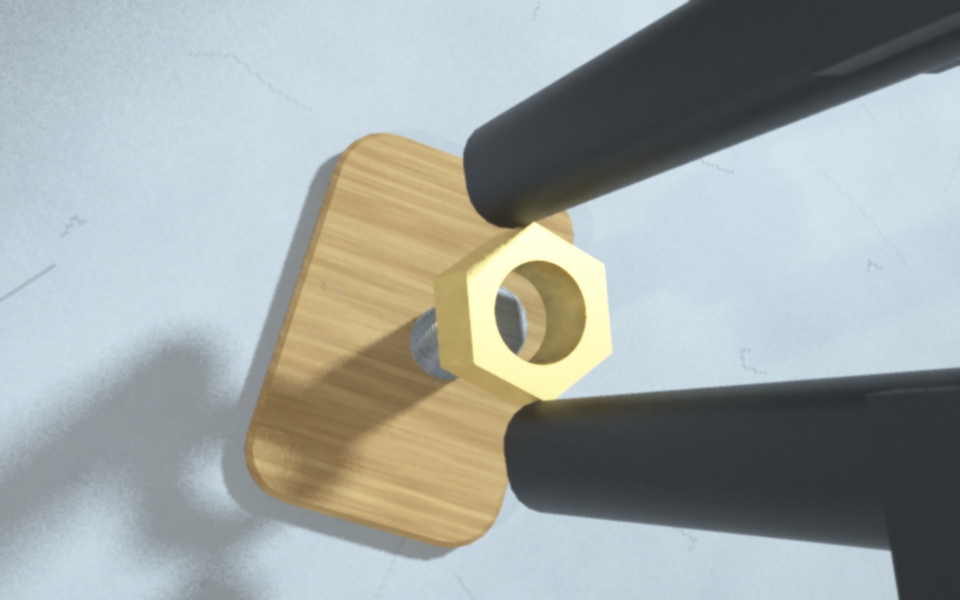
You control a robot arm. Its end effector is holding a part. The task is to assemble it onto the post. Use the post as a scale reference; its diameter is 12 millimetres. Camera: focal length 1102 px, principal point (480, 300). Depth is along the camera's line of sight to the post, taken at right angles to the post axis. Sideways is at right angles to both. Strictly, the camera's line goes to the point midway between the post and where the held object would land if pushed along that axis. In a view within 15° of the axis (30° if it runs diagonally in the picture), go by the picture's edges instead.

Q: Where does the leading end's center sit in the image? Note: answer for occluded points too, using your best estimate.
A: (503, 319)

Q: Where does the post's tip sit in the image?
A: (487, 325)

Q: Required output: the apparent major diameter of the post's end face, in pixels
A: 85

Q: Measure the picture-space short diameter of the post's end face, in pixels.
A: 80

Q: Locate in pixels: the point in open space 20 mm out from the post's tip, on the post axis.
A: (533, 306)

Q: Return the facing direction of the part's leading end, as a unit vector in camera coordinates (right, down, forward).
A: [-0.44, 0.10, 0.89]

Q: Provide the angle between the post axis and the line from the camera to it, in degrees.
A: 17

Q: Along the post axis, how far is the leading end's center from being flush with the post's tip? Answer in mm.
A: 6.8 mm

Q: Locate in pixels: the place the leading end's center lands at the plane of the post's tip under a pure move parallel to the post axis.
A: (488, 325)

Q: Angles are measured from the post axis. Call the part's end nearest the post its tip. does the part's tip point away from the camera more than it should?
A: no

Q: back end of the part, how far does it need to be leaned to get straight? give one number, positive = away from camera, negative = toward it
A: -9°

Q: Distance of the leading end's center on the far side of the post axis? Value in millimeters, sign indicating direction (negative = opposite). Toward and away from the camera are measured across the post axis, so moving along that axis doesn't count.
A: 0.1

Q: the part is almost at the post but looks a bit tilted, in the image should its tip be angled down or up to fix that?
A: its tip should be angled down.

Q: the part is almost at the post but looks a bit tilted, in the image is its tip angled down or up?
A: its tip is angled up.
